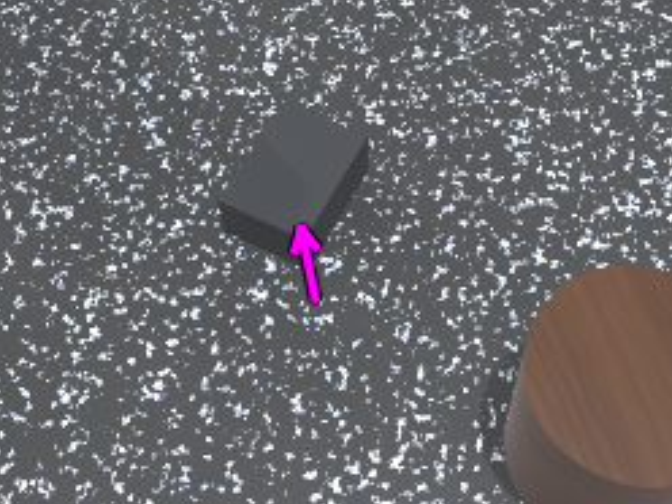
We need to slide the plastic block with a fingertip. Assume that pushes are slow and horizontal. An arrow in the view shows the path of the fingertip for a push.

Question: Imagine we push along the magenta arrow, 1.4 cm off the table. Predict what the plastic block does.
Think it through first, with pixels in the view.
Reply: The push goes from [315, 299] to [301, 228].
In the view, it goes mostly up.
The center of mass is at [296, 184]. Projected to the push's height, it's at [295, 178].
The push's line passes through the center of mass.
Pushing up, through the center of mass, slides it with almost no turn.
Answer: It slides along with almost no turn.
